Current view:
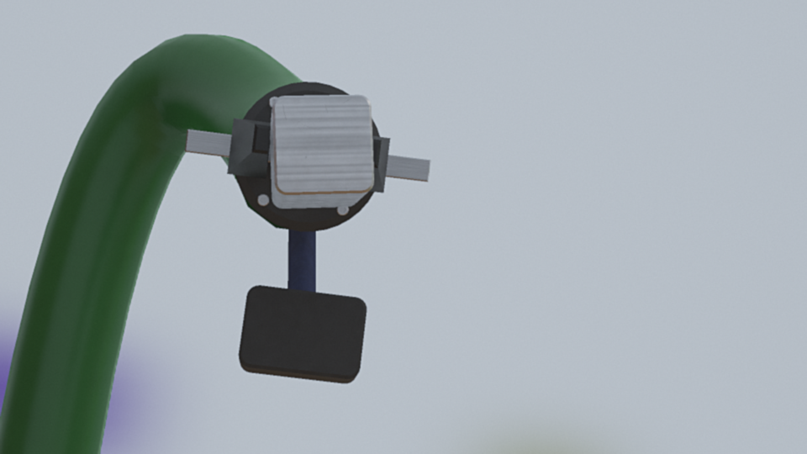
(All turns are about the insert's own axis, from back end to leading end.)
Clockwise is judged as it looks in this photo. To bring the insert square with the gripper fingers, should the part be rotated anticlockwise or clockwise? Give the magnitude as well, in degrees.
9° clockwise
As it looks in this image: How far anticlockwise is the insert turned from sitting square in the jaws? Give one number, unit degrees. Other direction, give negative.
+9
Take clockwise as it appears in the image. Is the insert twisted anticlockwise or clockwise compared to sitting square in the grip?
anticlockwise
